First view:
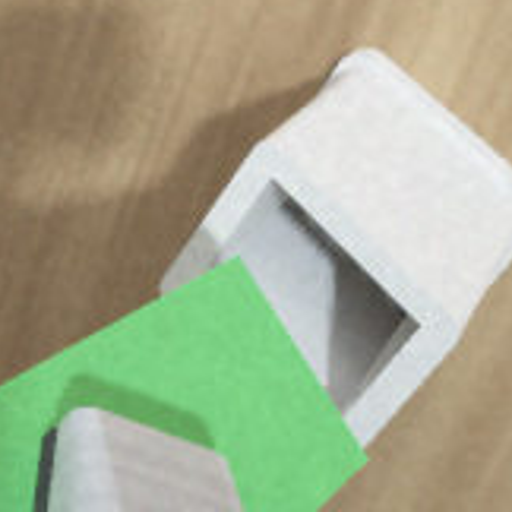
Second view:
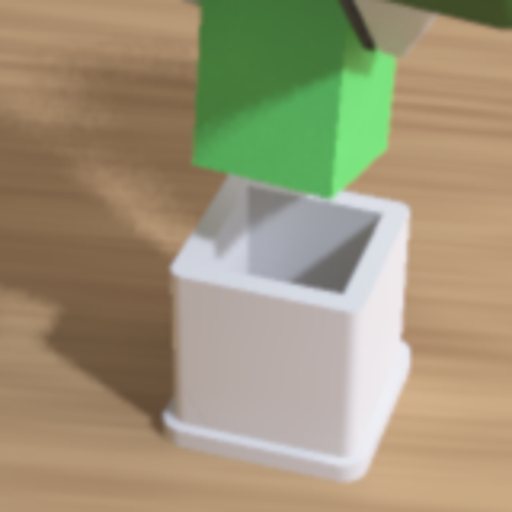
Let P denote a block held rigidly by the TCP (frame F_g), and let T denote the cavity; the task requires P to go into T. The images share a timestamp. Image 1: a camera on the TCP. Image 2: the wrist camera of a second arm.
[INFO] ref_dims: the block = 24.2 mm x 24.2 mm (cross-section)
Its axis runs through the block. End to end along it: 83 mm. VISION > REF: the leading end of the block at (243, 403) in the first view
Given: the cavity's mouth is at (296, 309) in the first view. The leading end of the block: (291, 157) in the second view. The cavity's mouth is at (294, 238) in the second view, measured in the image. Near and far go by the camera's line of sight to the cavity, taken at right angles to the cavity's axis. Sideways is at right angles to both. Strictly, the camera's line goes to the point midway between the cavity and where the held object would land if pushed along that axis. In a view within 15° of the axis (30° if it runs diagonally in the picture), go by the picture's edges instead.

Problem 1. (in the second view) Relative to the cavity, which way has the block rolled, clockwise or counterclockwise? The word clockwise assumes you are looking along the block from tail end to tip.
Clockwise
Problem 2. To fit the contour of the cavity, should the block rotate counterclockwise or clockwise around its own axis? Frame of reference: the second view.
Counterclockwise
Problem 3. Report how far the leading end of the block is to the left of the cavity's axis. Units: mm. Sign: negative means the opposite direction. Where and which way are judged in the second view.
1
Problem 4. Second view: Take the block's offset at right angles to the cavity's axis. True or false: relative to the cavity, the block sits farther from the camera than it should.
False
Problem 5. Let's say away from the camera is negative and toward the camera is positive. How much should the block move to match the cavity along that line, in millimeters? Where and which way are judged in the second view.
-2 mm
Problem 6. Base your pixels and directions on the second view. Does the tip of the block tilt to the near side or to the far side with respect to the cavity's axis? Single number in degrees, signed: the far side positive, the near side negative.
-9
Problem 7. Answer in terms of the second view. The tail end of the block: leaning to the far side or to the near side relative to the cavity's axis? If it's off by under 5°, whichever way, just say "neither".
Far side
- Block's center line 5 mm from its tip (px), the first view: (217, 422)
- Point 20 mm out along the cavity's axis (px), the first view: (221, 396)
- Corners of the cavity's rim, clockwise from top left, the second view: (247, 185), (384, 213), (343, 295), (198, 264)
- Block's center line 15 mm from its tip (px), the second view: (298, 72)
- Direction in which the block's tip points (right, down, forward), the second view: [-0.14, 0.87, 0.48]
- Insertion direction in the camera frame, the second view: [-0.10, 0.78, 0.62]
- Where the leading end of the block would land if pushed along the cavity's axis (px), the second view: (290, 245)
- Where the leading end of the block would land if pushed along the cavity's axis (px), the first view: (308, 322)
